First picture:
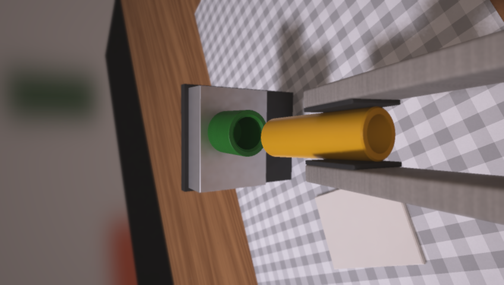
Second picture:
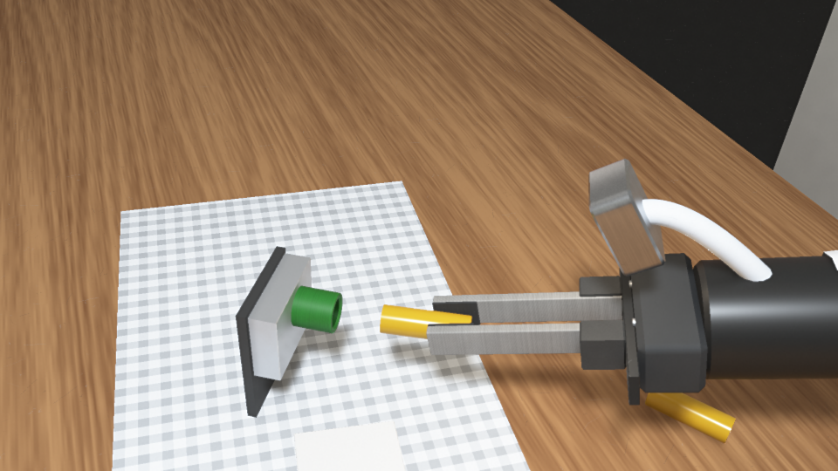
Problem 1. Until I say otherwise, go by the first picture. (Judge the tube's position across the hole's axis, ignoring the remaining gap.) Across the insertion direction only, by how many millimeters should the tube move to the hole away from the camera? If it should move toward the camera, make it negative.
+3.6 mm

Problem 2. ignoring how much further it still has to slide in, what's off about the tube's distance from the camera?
it's too close

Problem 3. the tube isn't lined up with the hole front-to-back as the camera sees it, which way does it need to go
back, away from the camera

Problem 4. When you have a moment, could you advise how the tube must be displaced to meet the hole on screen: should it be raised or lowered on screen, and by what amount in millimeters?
Raised, 1.2 mm

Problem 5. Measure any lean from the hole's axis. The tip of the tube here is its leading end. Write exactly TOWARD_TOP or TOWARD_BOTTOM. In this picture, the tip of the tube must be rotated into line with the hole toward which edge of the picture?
TOWARD_TOP

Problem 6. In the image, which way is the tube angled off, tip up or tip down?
Tip down
